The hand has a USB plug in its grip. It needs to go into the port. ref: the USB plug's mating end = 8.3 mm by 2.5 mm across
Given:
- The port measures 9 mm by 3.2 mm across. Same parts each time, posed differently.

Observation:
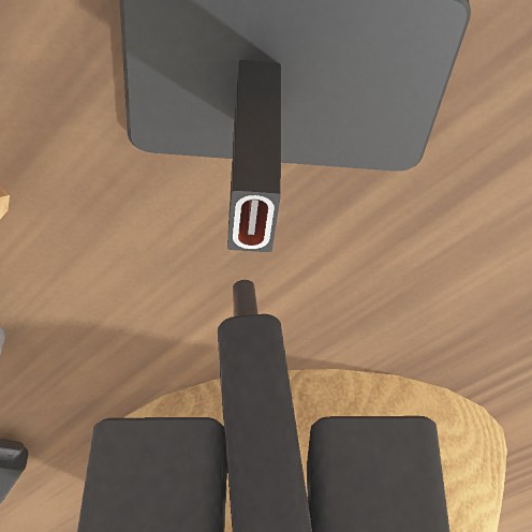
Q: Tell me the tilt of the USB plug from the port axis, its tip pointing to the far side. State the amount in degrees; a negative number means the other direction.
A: 7
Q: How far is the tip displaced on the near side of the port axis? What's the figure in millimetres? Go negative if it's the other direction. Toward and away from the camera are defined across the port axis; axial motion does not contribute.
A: -2
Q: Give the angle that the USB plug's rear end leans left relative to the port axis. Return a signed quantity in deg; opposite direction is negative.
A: -7
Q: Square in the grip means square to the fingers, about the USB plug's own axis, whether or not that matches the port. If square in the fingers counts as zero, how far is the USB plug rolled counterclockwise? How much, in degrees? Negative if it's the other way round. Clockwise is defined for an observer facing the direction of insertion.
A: 0
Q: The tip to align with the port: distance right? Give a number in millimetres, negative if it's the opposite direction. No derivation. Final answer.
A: 1
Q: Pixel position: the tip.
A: (243, 301)
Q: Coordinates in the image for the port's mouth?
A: (252, 222)
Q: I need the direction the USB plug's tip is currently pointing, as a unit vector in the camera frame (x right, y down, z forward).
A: [-0.16, -0.70, 0.70]

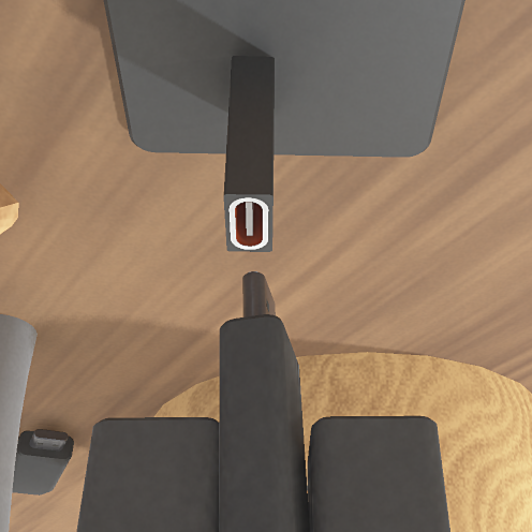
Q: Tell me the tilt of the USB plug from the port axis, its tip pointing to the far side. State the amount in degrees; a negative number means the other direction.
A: 0
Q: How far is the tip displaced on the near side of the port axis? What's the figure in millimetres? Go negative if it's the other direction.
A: -1
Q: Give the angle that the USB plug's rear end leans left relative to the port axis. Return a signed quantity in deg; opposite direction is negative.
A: -3
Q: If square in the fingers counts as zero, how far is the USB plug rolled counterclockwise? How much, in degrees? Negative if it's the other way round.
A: 12
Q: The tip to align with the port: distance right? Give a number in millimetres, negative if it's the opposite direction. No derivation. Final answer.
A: -1
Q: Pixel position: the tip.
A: (259, 289)
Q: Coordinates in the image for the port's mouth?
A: (249, 224)
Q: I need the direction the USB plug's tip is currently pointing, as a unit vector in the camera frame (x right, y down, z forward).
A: [-0.08, -0.79, 0.60]

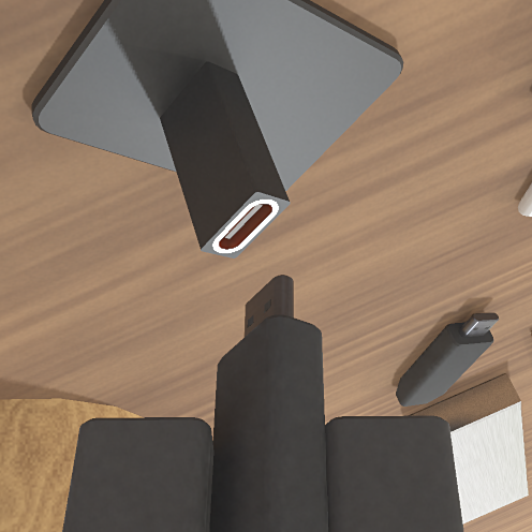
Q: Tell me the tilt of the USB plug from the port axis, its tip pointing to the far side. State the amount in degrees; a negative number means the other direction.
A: 5
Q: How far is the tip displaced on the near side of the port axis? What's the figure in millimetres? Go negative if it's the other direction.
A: 0
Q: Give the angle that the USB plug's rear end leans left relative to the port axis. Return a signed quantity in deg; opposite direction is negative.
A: 17
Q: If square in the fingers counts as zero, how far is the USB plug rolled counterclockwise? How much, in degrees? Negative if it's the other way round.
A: -31
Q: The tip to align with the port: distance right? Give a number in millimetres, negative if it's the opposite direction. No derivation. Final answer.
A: 0
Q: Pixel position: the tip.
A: (268, 292)
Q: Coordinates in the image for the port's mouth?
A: (245, 226)
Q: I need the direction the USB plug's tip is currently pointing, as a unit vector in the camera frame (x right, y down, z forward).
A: [-0.04, -0.77, 0.63]

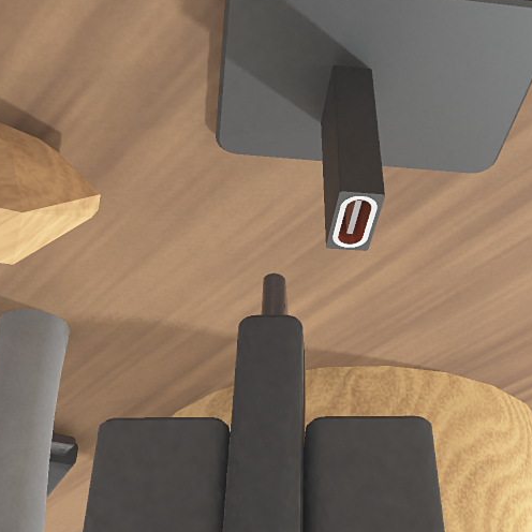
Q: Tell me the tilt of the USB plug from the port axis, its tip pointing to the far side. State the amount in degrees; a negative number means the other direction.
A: 1
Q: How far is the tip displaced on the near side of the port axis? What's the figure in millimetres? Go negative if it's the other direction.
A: 2
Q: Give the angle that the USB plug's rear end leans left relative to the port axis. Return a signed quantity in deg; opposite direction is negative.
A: 2
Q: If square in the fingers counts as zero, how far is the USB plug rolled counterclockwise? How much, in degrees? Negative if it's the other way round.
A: 4
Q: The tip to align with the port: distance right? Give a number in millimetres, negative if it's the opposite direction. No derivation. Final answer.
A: 10
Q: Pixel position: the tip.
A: (276, 293)
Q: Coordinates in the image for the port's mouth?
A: (354, 222)
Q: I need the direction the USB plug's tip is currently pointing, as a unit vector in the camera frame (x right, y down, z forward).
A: [-0.01, -0.77, 0.64]

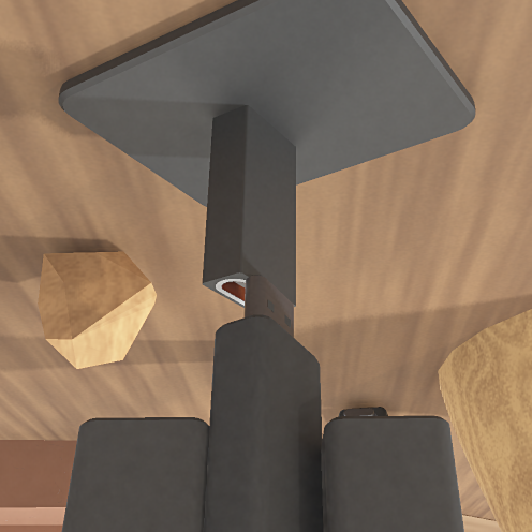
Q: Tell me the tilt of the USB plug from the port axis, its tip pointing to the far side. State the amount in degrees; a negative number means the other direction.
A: 10
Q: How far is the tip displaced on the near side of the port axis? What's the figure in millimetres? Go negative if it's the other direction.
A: 3
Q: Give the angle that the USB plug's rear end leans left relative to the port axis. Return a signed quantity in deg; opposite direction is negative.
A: 0
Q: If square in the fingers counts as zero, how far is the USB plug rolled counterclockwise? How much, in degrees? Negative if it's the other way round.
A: 31
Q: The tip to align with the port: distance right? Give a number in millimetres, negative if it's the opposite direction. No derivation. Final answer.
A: -2
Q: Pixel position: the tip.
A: (270, 292)
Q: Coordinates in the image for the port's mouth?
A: (250, 295)
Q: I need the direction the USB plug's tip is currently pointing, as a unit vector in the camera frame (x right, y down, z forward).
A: [-0.04, -0.77, 0.63]
